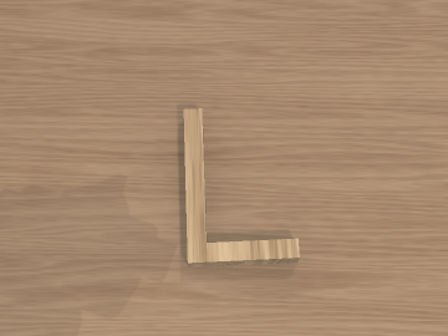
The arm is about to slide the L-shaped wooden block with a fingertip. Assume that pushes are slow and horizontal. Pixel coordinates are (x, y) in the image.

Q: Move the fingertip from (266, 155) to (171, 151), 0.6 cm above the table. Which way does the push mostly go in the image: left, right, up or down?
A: left

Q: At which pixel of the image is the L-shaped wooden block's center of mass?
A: (215, 209)

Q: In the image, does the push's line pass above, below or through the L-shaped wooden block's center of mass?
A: Above it

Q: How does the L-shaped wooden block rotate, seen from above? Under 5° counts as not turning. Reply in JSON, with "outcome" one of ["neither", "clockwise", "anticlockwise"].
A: {"outcome": "anticlockwise"}
